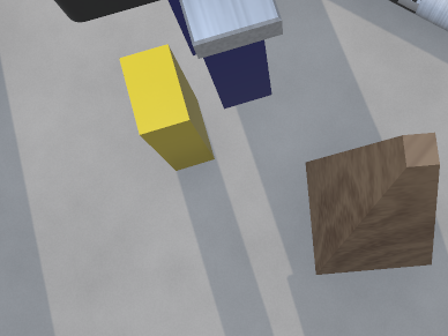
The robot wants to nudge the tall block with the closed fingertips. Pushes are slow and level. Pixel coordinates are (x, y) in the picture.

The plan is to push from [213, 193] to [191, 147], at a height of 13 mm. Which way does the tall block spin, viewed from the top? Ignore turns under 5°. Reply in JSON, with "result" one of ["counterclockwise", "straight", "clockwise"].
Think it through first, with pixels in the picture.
In the picture, it goes mostly up.
The center of mass is at [172, 114]. Projected to the push's height, it's at [181, 126].
The push's line passes through the center of mass.
Pushing up, through the center of mass, slides it with almost no turn.
Answer: {"result": "straight"}
